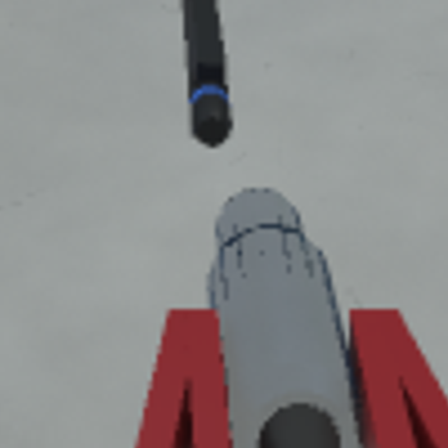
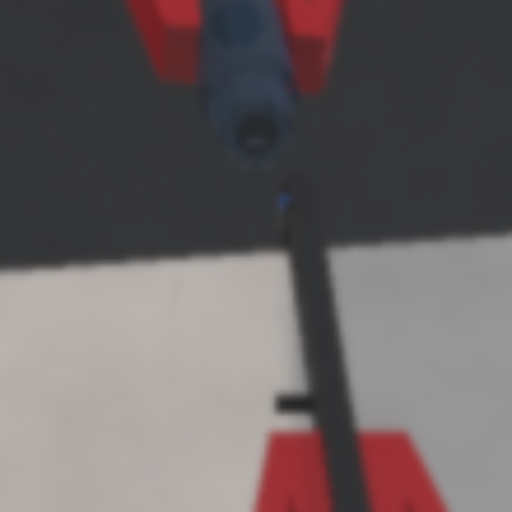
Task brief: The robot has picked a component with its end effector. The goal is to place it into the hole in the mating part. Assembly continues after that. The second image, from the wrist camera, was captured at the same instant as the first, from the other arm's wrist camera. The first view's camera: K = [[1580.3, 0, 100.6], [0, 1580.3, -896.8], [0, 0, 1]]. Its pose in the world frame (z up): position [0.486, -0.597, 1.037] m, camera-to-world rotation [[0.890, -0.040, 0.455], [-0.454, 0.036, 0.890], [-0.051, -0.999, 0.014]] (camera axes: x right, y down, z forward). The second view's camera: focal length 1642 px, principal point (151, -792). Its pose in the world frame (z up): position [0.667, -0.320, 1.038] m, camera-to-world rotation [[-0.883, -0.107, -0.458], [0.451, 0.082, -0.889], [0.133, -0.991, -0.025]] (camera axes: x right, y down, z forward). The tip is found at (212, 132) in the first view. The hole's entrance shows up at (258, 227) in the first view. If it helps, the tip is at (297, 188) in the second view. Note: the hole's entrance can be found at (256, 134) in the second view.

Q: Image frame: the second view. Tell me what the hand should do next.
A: Shift the component 3 mm left. Then slide it straight in.
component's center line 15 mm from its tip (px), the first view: (203, 44)
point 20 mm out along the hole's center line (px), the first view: (232, 93)
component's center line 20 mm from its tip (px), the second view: (317, 321)
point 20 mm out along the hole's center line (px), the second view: (276, 251)
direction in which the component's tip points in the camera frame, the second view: [0.00, -0.01, 1.00]
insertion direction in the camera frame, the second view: [-0.04, -0.01, 1.00]
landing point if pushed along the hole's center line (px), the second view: (284, 123)
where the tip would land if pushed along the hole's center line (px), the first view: (225, 214)
